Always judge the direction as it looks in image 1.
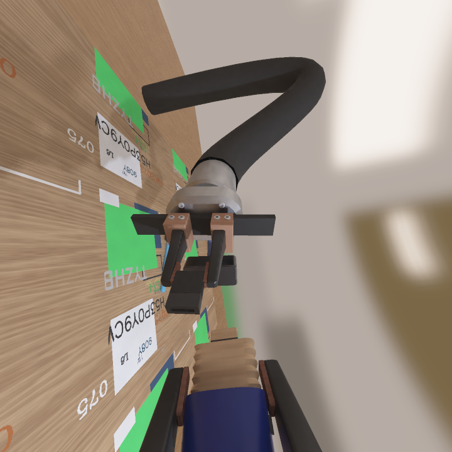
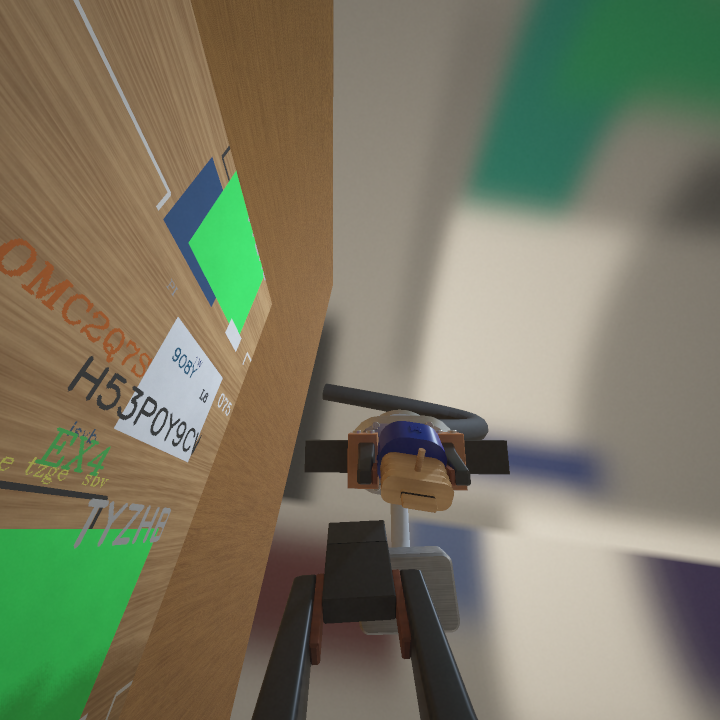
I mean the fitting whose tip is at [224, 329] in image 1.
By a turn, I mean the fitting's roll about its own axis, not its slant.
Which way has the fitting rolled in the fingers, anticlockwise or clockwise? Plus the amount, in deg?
anticlockwise, 10°
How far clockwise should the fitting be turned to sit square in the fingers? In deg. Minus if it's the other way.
+10
